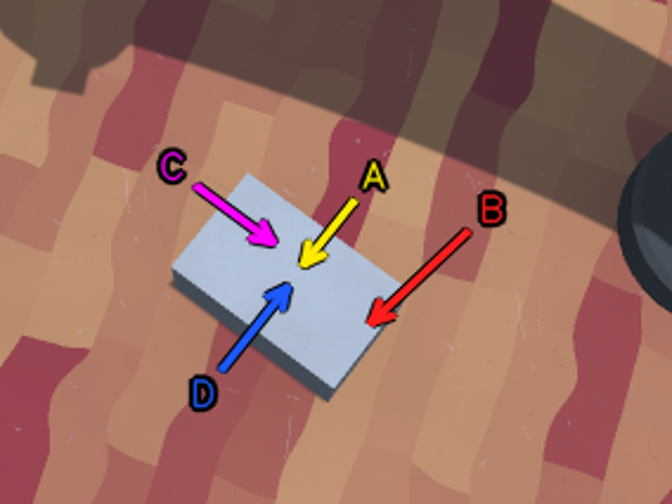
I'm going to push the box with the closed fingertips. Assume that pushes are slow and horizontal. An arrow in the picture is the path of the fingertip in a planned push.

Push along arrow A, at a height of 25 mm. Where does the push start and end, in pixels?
From (353, 201) to (304, 264)

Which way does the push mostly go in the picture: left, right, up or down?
down

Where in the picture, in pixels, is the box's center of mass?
(288, 289)

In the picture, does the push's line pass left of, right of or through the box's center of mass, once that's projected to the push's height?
Through it

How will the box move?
It slides along with almost no turn.
